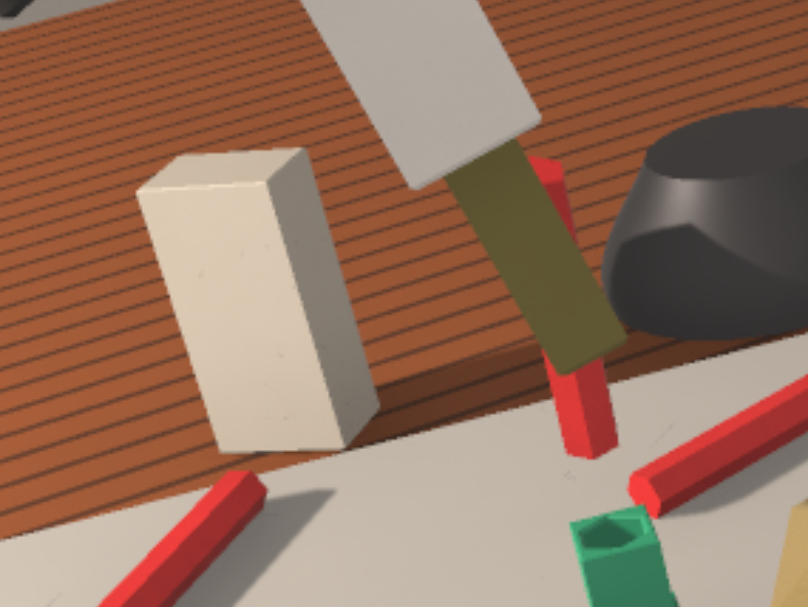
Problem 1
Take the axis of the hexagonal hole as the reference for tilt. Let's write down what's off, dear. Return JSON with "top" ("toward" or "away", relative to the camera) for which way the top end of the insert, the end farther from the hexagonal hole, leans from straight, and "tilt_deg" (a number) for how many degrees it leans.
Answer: {"top": "toward", "tilt_deg": 16}
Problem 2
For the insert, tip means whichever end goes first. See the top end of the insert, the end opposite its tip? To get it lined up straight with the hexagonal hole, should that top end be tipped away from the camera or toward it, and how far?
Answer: Away from the camera, 16 degrees.
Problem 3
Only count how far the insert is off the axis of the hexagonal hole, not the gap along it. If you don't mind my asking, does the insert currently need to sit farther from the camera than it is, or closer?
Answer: closer
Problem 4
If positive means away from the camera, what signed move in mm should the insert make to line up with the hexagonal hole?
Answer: -3 mm
